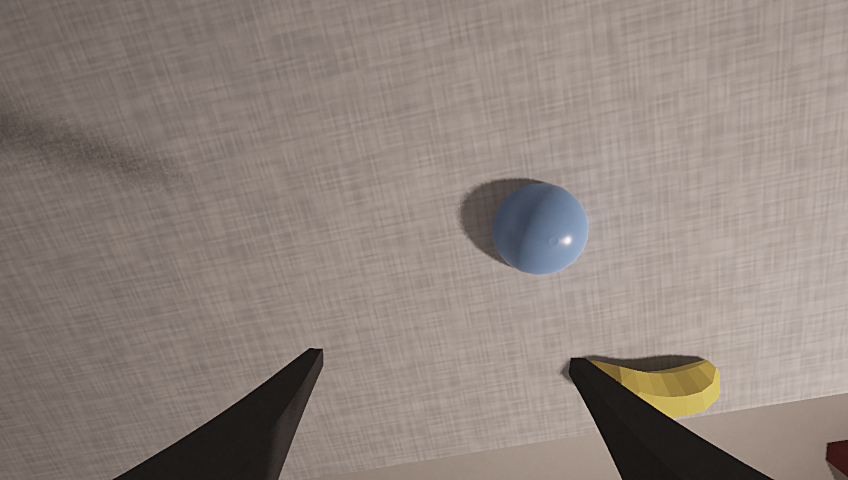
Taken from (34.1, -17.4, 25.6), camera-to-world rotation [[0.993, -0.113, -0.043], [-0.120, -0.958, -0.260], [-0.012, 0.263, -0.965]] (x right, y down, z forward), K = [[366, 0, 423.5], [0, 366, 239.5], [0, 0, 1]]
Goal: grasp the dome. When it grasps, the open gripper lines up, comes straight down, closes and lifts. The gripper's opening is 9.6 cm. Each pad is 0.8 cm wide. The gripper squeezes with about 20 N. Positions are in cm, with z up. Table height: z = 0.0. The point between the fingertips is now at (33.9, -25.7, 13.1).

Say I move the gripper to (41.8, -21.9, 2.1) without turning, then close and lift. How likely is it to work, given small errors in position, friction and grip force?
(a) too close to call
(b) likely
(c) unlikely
c

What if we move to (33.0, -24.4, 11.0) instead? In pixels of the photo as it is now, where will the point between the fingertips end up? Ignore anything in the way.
(421, 308)

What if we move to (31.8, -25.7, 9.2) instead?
(401, 319)

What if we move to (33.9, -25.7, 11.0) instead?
(444, 333)

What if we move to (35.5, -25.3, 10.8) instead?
(480, 317)

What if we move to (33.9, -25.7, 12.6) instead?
(446, 352)

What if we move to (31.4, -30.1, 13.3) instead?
(400, 461)

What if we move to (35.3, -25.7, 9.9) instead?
(474, 318)

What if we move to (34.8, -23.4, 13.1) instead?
(465, 301)
